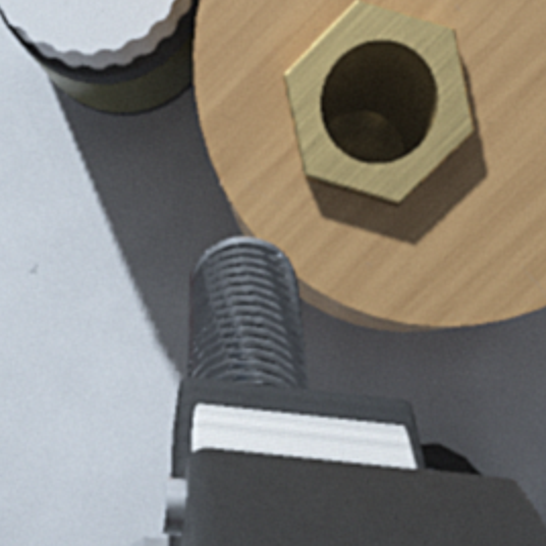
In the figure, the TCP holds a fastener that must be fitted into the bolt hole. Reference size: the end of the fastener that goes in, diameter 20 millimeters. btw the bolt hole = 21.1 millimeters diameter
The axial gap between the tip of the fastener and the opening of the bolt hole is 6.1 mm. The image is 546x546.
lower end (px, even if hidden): (243, 284)
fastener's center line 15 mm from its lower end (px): (245, 329)
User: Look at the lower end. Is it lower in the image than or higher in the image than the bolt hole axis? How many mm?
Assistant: lower, 32 mm
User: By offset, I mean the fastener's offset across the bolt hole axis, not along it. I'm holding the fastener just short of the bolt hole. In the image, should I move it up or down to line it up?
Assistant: up
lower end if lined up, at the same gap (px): (381, 95)
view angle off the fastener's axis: 30°
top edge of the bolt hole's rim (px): (380, 39)
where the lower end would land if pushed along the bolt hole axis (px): (244, 286)
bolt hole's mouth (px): (379, 102)
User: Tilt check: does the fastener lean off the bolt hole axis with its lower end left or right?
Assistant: left
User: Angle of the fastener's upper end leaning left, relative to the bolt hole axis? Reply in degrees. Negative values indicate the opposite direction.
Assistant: -3
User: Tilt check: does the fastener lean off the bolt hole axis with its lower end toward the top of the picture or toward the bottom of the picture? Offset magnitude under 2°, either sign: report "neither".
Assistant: up
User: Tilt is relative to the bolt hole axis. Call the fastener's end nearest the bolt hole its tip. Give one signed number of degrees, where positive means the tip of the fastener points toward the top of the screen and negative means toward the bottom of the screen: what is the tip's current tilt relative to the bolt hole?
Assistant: 33
